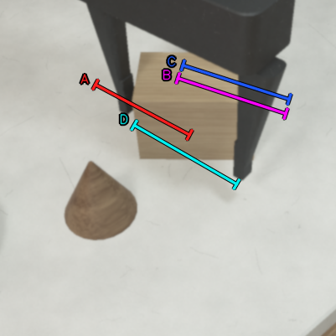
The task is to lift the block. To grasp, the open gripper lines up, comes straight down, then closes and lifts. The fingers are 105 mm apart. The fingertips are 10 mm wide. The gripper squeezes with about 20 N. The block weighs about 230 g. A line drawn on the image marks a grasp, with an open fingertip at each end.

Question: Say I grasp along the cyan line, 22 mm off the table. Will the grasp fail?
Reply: Yes.
